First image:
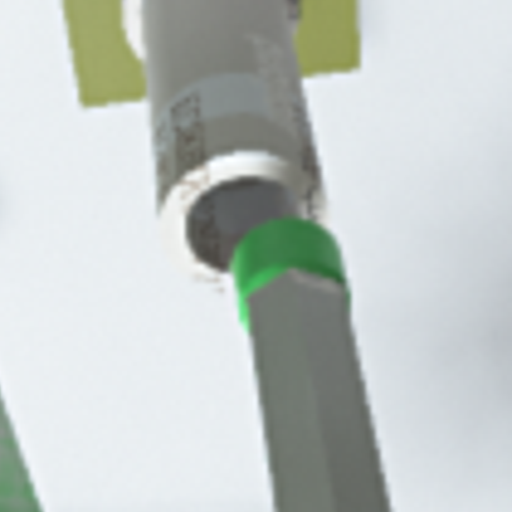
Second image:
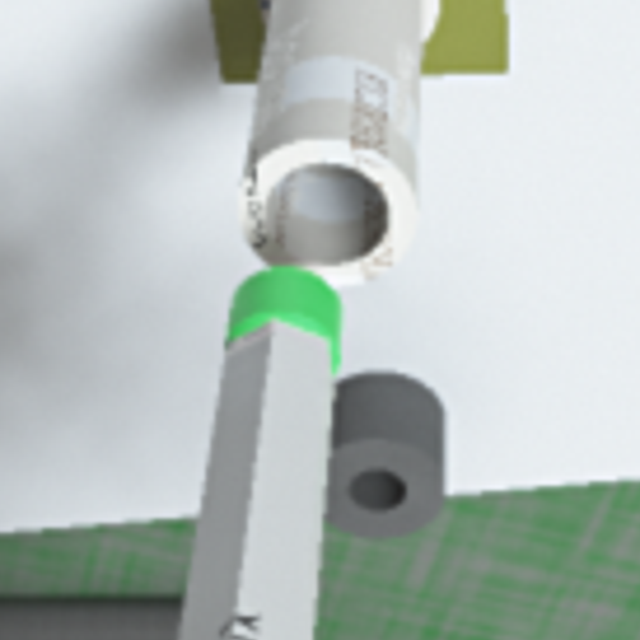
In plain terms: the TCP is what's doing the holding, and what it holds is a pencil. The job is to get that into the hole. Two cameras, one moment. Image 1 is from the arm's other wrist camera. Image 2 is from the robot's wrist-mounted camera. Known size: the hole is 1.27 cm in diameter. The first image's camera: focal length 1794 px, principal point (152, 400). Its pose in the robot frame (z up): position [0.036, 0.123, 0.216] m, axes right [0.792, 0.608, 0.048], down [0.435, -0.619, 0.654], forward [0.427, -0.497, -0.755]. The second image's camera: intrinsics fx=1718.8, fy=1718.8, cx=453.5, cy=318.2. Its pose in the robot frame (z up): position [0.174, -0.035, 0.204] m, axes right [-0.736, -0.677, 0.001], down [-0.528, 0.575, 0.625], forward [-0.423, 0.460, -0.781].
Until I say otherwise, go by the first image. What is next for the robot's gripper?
Move the pencil 4 mm to the left and 3 mm away from the viewer. Then guide it straight in.
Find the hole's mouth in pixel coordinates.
(244, 226)
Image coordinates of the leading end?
(286, 257)
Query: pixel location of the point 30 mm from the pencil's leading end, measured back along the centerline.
(322, 462)
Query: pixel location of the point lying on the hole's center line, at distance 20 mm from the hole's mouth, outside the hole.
(263, 347)
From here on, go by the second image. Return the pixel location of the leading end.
(288, 304)
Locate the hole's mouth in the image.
(327, 215)
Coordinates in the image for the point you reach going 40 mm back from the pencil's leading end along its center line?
(249, 619)
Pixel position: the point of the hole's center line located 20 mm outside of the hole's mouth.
(315, 341)
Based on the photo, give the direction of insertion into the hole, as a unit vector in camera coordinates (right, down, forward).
[0.00, -0.62, 0.78]
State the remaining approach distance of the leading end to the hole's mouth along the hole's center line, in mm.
10 mm
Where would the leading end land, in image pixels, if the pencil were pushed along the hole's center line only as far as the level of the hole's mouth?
(295, 241)
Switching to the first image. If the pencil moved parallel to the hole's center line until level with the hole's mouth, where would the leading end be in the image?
(275, 197)
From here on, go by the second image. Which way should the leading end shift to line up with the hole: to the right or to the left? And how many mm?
right, 3 mm
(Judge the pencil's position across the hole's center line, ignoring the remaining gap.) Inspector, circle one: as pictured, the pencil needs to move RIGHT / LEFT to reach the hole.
Right
